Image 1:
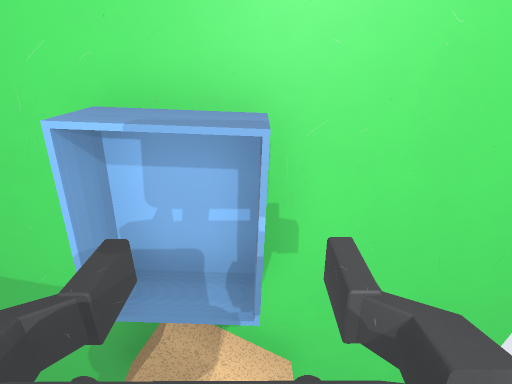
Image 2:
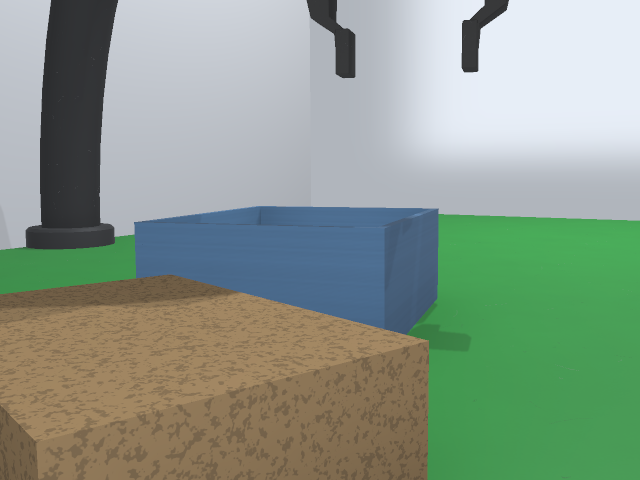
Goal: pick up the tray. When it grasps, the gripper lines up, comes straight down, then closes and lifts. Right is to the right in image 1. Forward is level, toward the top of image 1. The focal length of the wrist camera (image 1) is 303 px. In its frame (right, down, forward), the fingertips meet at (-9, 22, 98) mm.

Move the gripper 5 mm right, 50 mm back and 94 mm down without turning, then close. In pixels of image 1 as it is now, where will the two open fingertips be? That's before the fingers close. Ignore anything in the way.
(205, 238) and (297, 238)

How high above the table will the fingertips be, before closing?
38 mm

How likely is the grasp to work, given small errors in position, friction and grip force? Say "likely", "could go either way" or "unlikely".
likely

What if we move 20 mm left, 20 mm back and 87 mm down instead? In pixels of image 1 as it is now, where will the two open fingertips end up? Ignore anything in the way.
(159, 203) and (259, 202)

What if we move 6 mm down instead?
(140, 250) and (321, 249)

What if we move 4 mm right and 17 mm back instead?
(151, 301) and (330, 300)

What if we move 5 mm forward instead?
(132, 248) and (327, 246)

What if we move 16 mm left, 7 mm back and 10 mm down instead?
(104, 260) and (273, 259)

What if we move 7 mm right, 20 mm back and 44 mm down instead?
(187, 241) and (316, 239)

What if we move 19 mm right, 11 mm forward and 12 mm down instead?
(197, 213) and (376, 211)

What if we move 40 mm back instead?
(150, 349) and (315, 349)
